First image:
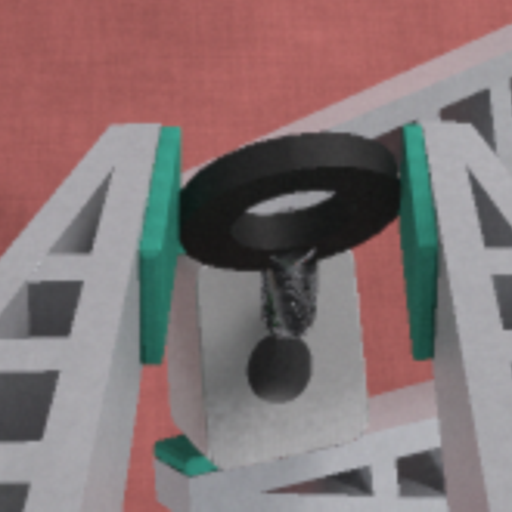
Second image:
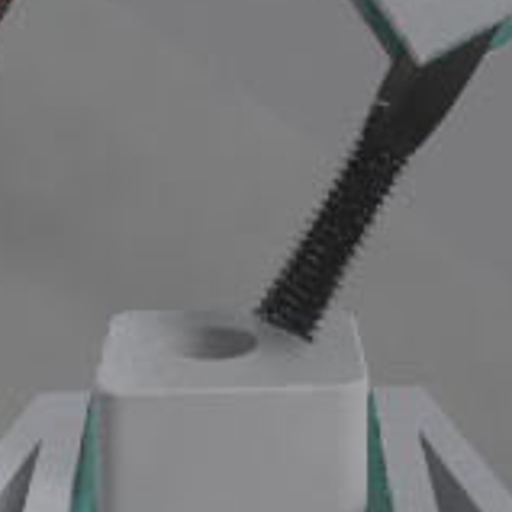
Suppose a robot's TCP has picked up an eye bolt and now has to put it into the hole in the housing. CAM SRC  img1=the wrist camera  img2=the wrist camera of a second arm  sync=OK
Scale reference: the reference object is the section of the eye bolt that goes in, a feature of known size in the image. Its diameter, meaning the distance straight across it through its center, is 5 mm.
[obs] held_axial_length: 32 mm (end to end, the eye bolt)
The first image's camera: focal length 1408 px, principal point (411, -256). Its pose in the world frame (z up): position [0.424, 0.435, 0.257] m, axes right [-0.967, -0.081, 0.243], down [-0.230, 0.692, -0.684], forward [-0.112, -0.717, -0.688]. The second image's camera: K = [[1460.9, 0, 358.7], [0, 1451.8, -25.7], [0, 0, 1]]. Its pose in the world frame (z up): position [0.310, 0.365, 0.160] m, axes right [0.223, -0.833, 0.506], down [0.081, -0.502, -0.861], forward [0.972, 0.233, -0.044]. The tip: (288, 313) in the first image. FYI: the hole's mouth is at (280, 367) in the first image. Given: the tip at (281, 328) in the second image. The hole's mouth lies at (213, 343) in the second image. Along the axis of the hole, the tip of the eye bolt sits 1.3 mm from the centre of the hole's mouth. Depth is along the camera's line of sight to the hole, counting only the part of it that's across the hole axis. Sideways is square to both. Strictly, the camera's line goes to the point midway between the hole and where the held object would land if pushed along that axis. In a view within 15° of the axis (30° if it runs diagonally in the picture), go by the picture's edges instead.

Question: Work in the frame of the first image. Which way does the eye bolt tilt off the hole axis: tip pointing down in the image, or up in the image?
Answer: down
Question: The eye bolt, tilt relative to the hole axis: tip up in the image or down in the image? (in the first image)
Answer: down
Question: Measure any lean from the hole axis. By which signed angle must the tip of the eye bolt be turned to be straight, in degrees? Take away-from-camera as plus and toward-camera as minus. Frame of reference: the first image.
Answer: -28°
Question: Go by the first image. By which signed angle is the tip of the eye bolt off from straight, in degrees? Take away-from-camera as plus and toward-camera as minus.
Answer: +28°
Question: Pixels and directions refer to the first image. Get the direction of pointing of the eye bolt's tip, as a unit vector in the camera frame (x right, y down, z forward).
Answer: [-0.07, 0.68, 0.73]
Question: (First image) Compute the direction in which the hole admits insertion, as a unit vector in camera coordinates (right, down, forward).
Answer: [-0.36, 0.23, 0.91]
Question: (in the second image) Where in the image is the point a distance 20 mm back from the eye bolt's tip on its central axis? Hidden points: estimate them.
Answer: (423, 79)
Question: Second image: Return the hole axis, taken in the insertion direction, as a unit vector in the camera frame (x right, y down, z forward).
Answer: [-0.01, 0.99, 0.12]
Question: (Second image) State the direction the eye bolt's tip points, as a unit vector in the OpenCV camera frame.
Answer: [-0.50, 0.86, -0.13]
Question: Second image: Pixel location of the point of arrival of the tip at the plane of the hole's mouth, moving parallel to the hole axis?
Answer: (281, 346)
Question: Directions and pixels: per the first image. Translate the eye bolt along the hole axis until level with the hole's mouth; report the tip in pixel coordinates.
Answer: (284, 311)
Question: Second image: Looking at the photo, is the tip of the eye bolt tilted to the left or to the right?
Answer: To the left.
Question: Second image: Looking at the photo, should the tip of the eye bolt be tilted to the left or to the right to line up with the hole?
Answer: To the right.
